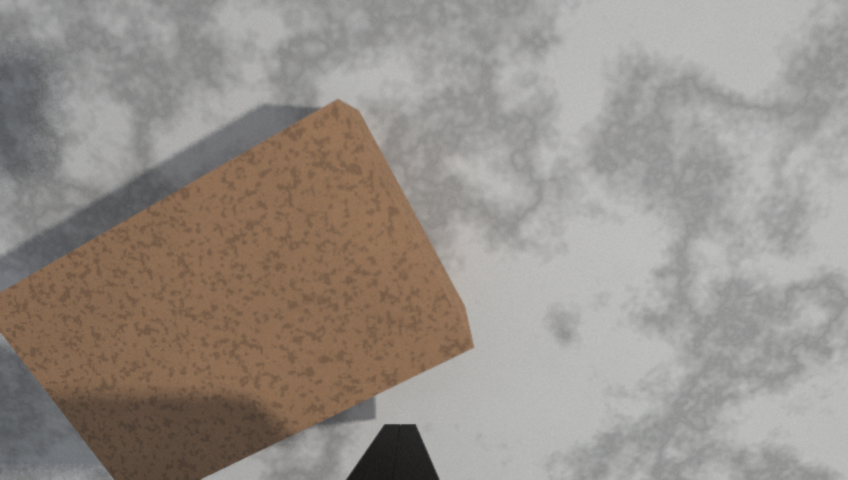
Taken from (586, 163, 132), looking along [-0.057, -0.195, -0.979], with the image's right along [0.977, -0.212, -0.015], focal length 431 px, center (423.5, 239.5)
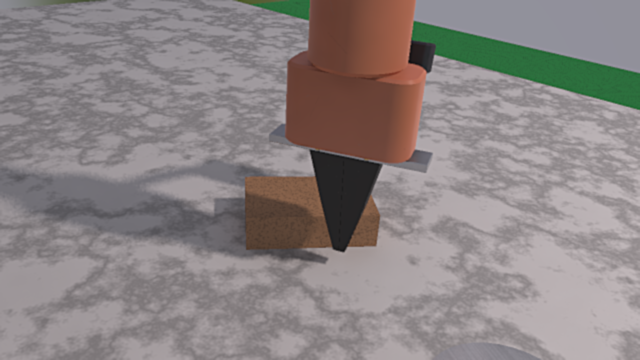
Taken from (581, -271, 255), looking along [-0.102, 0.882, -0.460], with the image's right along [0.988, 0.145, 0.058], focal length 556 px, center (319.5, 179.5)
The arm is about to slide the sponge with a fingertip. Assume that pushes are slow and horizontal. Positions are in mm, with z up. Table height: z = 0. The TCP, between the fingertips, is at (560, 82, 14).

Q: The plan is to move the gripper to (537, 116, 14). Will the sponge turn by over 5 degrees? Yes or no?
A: No

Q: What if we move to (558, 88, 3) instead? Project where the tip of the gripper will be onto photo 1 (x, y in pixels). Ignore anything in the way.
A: (394, 396)
